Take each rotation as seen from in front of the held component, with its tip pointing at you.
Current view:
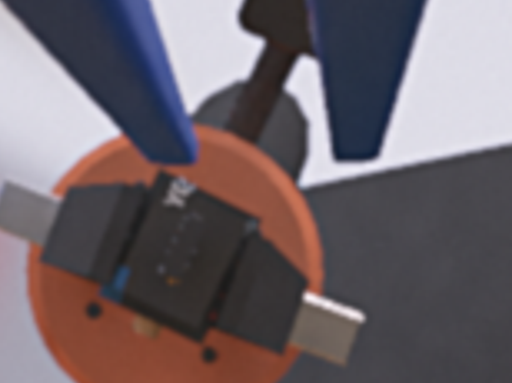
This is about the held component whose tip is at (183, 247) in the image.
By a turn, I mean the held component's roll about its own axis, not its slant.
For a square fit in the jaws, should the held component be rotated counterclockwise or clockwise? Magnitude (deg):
Counterclockwise, 5°
